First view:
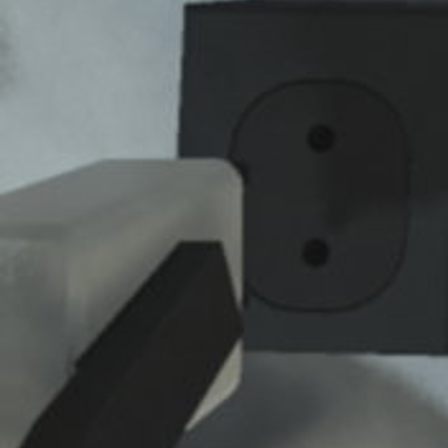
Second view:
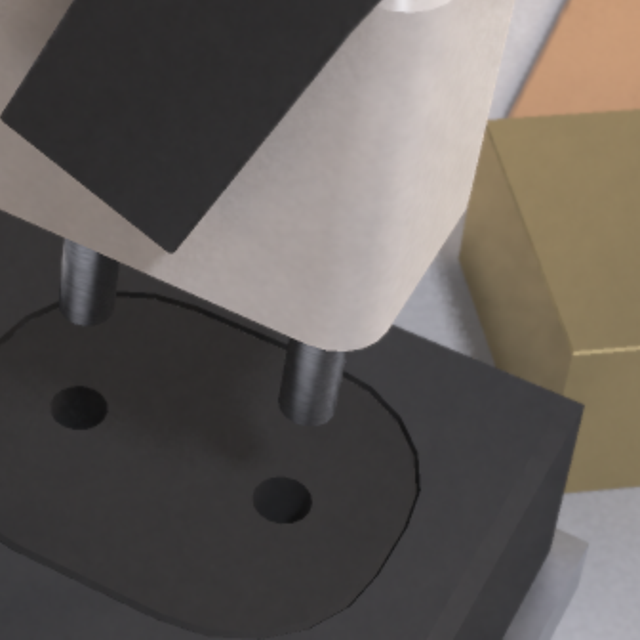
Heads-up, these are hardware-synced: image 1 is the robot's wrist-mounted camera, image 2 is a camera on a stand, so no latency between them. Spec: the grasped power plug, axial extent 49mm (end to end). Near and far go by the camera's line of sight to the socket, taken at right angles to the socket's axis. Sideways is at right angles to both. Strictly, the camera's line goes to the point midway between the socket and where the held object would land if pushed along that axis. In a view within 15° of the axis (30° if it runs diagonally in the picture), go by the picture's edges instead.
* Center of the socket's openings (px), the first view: (318, 195)
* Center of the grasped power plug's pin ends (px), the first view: (237, 236)
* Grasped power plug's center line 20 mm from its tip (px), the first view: (152, 284)
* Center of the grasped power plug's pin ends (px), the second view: (194, 358)
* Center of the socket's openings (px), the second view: (178, 453)
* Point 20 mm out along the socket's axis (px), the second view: (192, 281)
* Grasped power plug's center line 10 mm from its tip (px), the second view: (207, 265)
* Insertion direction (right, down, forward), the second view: [-0.04, 0.76, 0.65]
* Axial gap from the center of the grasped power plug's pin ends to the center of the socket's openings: 16.4 mm
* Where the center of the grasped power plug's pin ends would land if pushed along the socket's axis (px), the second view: (182, 497)
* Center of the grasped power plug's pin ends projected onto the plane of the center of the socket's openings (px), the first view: (294, 209)
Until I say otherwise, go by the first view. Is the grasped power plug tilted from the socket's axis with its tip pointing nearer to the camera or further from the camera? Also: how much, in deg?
0.2° further
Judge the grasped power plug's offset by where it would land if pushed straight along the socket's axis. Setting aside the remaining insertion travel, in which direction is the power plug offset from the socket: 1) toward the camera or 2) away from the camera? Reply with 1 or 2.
2
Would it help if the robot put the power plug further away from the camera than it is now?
No
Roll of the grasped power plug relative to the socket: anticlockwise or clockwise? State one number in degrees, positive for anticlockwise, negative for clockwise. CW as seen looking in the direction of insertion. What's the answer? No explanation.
0.9
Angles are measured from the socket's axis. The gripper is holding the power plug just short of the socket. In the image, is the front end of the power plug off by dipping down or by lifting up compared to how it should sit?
up
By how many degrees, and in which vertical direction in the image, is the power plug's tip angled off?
2.2° up
